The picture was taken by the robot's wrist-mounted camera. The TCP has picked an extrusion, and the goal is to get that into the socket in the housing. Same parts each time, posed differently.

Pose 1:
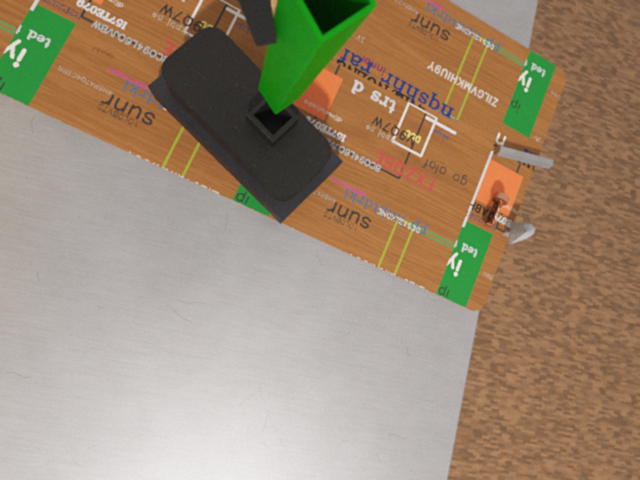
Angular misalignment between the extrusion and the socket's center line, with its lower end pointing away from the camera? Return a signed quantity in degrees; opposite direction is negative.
14

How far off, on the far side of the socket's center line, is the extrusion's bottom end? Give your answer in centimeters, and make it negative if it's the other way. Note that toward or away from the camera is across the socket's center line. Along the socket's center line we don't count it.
0.2

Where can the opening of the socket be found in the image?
[272, 115]

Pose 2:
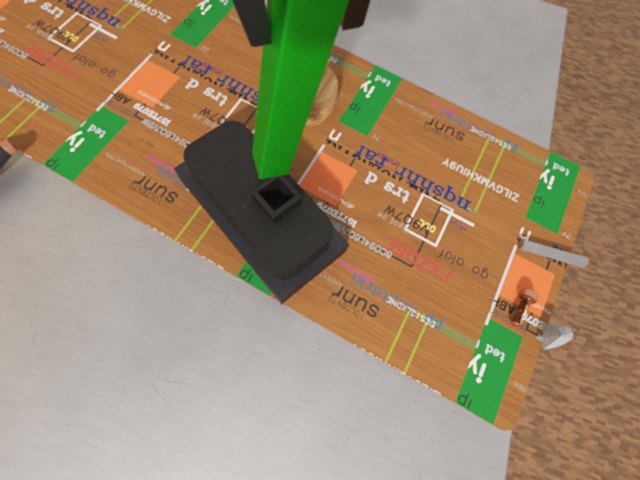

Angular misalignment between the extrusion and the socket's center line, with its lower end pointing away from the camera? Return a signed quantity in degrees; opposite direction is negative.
6

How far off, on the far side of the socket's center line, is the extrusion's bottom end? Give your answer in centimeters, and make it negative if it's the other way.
0.0

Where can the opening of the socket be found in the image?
[276, 193]

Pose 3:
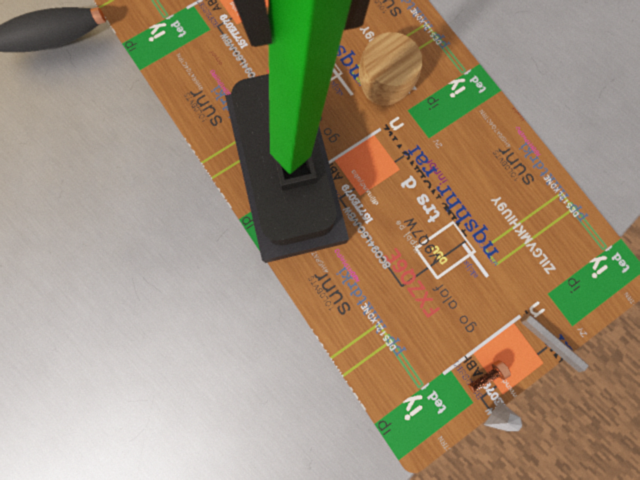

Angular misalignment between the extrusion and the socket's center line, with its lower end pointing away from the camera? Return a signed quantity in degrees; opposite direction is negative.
0

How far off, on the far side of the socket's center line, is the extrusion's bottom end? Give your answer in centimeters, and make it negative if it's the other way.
-0.5

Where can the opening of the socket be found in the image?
[294, 164]

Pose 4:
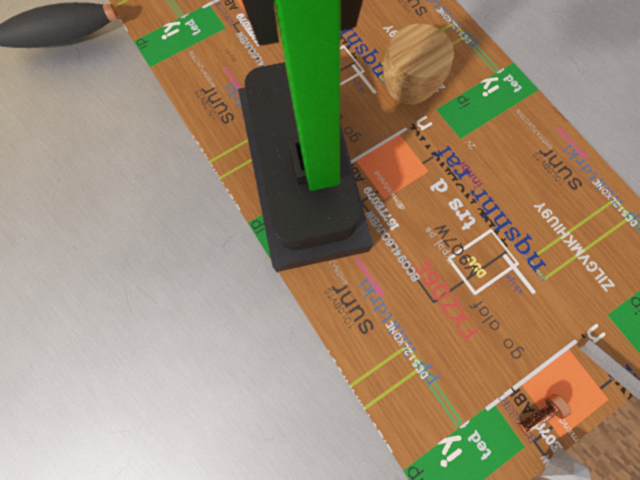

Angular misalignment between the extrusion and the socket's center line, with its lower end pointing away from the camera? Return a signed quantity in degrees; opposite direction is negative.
-4

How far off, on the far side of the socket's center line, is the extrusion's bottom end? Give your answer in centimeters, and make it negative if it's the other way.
-1.2

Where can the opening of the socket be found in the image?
[313, 153]

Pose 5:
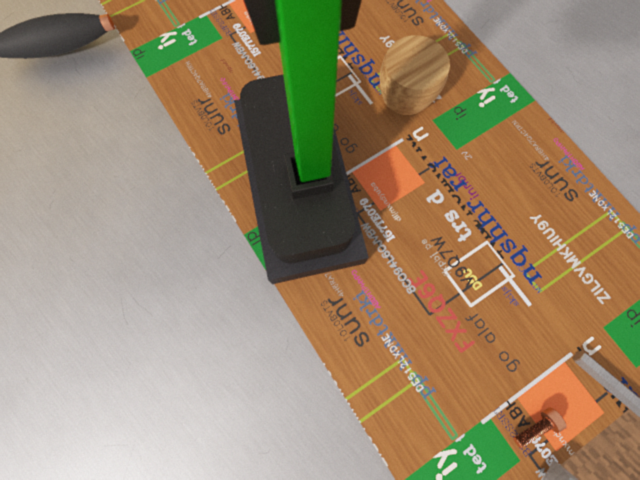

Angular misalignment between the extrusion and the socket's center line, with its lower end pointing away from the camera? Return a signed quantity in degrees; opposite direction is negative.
0

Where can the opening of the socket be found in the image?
[308, 168]
